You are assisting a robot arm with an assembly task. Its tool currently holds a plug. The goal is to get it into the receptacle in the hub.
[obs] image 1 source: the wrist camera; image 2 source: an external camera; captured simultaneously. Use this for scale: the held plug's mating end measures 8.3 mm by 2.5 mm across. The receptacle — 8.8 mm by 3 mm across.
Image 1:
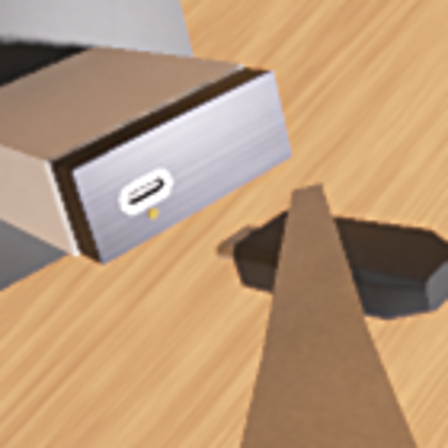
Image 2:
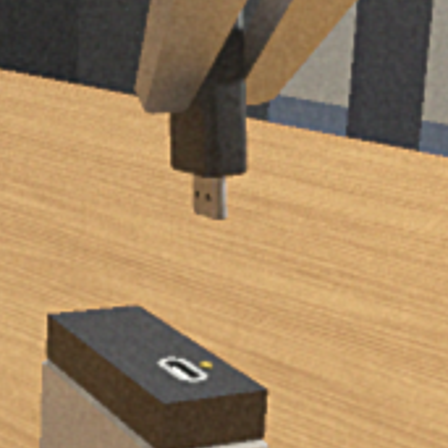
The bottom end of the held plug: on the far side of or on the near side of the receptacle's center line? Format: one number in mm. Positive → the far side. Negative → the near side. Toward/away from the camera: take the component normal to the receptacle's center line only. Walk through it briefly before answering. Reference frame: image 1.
Image 1: leading end at [233, 241], receptacle at [146, 191]
Image 2: leading end at [210, 216], receptacle at [182, 369]
Let g be the gap along the axis, d the offset away from image 1's camera, and s the offset downward in image 1
s ≈ 3.0 mm
In image 1 it looks 15.1 mm out along the axis: 0.59 g + 0.8 d - 0.01 s = 15.1
In image 2 it looks 23.9 mm out along the axis: 0.94 g + 0.33 d - 0.07 s = 23.9
Solving: g = 25.7 mm, d = 0.0 mm
Answer: 0.0
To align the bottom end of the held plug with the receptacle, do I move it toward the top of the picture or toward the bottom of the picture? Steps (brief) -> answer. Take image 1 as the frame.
Leading end at [233, 241], receptacle at [146, 191]
Gap along the axis ≈ 25.6 mm
Pushed straight in, it lands at [140, 207]
Its miss has a component of 17.3 px toward the bottom of the picture
Scale that way ≈ 5.71 px/mm
Offset = 17.3 / 5.71 = 3.0 mm
Answer: up
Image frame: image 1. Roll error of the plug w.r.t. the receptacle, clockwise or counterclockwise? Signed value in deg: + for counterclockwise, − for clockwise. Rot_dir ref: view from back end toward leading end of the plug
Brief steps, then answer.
Across its leading end, its midline runs from [231, 234] to [236, 248]
Matched to the receptacle, that would run from [231, 234] to [236, 248]
So it's rolled about 0°
Answer: 0
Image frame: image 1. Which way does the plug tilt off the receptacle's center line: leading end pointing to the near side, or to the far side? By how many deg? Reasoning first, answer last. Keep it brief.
If it were straight, the plug would be seen about 43° from end-on
It's seen about 44° from end-on
Its back end leans 44 - 43 = 1° to the far side, so its leading end points to the near side
Answer: near side, 1°
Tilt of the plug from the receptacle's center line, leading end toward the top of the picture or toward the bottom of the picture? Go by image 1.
down
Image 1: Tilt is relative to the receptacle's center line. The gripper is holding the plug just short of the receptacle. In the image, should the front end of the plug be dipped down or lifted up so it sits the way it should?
up
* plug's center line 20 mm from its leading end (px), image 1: [332, 260]
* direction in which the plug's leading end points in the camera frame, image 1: [-0.70, -0.02, 0.72]
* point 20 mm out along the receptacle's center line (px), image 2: [189, 248]
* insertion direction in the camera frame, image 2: [-0.05, 0.97, 0.24]
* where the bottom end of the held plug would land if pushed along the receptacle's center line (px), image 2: [200, 372]
